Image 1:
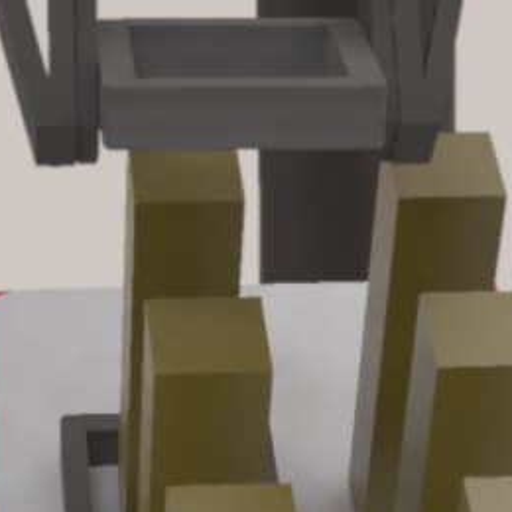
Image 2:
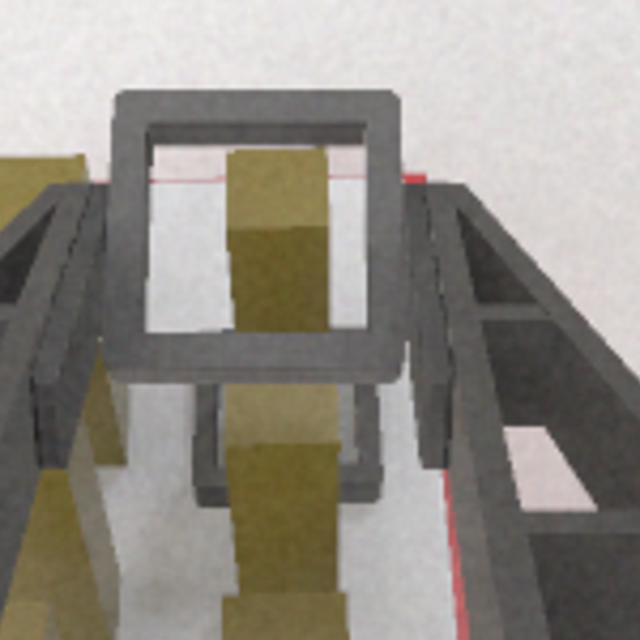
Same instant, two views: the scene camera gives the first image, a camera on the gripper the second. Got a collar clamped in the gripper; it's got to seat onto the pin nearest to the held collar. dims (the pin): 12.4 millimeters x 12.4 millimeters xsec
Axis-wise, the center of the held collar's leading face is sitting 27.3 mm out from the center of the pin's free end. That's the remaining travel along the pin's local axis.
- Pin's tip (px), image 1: (208, 334)

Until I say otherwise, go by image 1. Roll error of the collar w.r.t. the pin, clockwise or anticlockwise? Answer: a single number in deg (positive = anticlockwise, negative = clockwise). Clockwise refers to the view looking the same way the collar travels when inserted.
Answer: -2

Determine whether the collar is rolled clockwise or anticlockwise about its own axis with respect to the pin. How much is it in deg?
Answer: 2 degrees clockwise
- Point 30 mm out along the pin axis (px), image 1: (221, 96)

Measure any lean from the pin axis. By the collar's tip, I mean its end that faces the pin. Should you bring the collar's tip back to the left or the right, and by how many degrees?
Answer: The left, 2°
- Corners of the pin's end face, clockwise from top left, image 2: (224, 349), (336, 346), (340, 442), (223, 445)
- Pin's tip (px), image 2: (280, 394)
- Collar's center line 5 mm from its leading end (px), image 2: (255, 228)

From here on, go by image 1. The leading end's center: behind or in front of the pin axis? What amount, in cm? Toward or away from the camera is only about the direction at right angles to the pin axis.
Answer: 0.1 cm behind
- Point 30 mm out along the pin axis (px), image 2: (272, 218)
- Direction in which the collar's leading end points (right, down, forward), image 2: [0.00, 0.33, 0.94]
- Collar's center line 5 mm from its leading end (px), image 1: (235, 62)
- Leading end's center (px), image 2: (257, 247)

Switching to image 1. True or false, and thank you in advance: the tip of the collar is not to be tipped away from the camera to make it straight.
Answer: False

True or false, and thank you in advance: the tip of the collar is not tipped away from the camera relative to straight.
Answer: True
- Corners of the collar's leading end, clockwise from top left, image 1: (94, 77), (353, 76), (386, 149), (102, 151)
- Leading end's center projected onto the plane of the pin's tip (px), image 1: (221, 327)
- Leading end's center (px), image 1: (234, 112)
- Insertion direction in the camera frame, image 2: [0.01, 0.62, 0.79]
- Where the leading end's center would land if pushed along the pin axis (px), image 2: (267, 404)

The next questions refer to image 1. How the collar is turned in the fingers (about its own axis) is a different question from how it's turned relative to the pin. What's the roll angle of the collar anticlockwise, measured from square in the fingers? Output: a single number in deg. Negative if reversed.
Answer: 0

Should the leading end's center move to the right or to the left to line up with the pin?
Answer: Left

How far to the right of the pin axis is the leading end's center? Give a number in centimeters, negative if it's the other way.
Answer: 0.1
